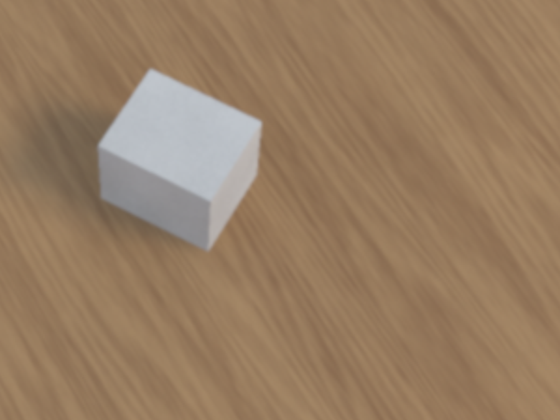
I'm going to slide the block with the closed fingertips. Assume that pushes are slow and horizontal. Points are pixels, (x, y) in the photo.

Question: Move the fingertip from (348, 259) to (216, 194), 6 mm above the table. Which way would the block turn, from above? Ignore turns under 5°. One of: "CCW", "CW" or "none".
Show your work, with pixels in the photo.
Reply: In the photo, it goes mostly left.
The center of mass is at (179, 160). Projected to the push's height, it's at (179, 175).
The push's line passes through the center of mass.
Pushing left, through the center of mass, slides it with almost no turn.
Answer: none
